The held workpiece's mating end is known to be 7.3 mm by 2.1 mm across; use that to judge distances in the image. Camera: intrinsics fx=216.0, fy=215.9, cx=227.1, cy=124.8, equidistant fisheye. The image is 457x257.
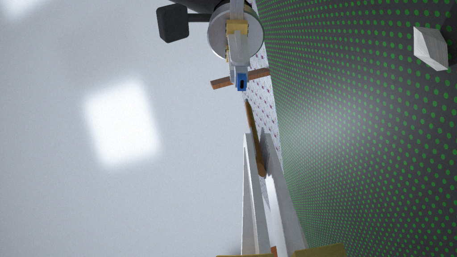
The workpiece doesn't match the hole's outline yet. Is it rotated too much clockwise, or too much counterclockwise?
It's rotated too much counterclockwise.
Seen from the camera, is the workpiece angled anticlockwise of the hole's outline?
Yes
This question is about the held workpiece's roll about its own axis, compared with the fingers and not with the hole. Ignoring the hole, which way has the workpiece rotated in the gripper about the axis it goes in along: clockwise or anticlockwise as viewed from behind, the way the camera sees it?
anticlockwise
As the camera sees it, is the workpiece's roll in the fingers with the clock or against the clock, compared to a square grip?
against the clock
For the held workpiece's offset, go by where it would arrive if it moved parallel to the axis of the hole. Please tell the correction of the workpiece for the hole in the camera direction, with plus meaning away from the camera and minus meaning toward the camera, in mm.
-3.9 mm
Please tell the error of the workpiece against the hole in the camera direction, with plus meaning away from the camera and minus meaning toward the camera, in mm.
+3.9 mm
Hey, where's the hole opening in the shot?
(242, 84)
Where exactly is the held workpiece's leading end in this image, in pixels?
(247, 102)
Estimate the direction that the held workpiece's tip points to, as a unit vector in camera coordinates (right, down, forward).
[-0.02, -0.56, 0.83]
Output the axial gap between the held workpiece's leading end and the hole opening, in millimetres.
24.1
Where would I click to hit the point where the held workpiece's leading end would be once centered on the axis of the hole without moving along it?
(244, 98)
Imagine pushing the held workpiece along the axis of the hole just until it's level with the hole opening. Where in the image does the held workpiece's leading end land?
(244, 88)
